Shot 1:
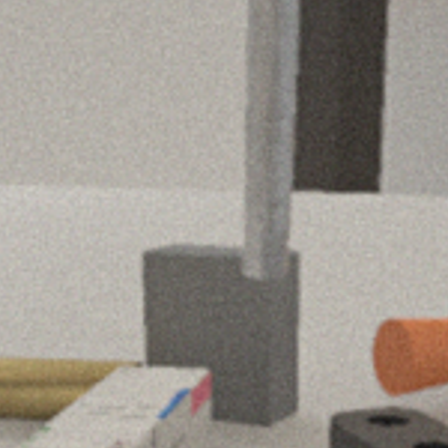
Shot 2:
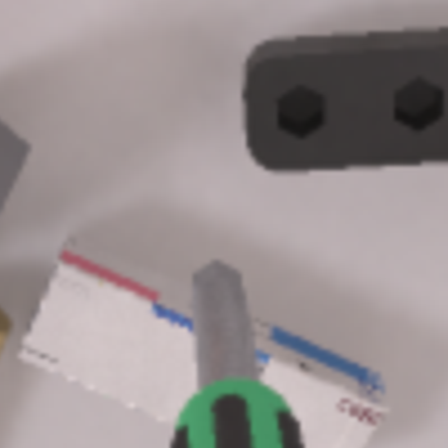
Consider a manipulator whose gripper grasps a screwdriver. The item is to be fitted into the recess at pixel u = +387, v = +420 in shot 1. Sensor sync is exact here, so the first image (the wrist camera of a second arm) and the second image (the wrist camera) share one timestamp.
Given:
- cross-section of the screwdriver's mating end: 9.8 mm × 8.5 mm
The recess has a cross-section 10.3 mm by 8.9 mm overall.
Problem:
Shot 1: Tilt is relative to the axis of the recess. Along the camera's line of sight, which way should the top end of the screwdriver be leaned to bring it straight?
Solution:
Away from the camera

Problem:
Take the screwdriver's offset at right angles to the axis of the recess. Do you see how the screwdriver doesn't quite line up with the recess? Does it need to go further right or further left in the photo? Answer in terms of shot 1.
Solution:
It needs to go further right.

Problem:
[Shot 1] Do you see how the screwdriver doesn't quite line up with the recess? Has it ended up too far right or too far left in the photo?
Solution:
It's ended up too far left.

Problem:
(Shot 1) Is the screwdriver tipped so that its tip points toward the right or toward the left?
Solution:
Its tip points toward the left.

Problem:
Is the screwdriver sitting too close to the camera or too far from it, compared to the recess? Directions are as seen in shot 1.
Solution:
Too far

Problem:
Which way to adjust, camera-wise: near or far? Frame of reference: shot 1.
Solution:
Near.

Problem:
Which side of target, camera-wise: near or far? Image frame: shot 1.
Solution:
Far.
